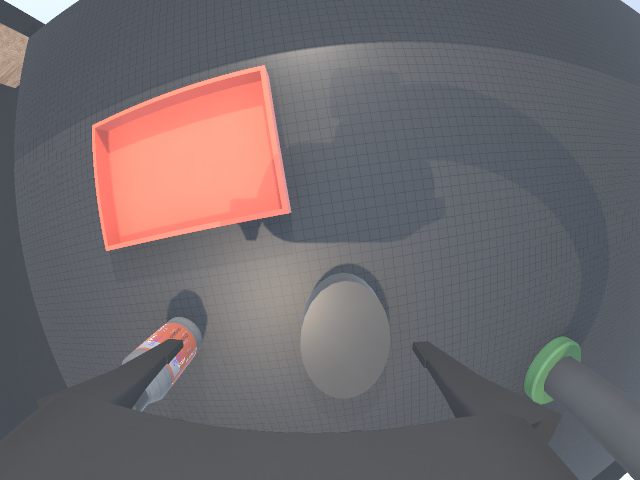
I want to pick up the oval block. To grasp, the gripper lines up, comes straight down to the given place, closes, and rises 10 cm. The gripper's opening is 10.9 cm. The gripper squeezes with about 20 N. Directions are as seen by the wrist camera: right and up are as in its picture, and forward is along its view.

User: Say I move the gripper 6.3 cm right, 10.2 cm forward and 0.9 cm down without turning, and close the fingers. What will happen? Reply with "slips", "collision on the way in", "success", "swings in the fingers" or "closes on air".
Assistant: collision on the way in

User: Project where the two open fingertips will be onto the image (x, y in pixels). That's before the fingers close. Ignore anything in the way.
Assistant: (316, 313) and (444, 308)

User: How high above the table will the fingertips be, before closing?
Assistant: 1.6 cm
